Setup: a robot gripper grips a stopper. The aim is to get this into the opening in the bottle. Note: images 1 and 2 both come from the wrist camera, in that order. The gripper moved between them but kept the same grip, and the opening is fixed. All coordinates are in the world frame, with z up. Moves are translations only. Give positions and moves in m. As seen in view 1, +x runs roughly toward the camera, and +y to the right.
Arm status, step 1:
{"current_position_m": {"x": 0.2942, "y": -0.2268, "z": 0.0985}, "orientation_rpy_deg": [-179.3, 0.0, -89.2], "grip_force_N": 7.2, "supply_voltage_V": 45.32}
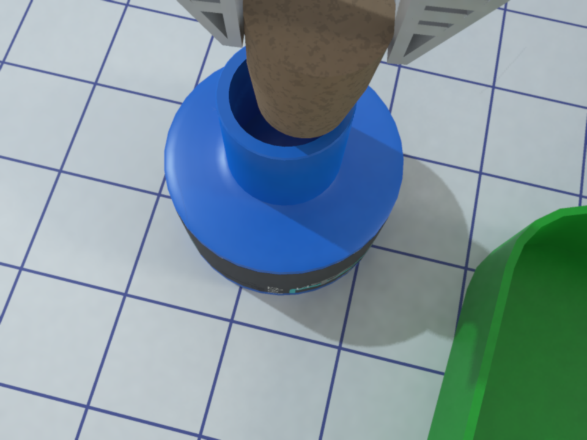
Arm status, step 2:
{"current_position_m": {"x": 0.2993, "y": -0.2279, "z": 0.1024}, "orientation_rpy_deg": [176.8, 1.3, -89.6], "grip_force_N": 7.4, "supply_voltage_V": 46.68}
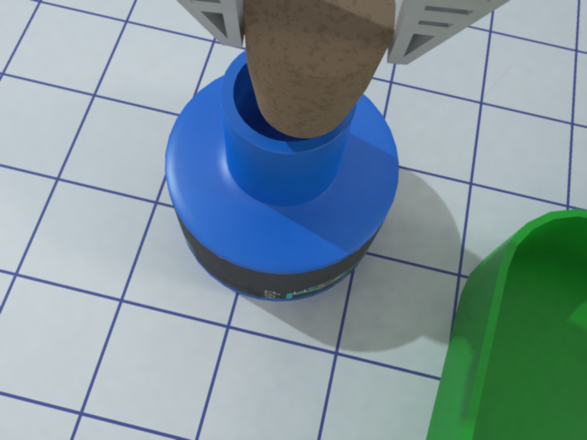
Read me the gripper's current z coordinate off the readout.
0.1024
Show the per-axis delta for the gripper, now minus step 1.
{"x": 0.0051, "y": -0.0011, "z": 0.0039}
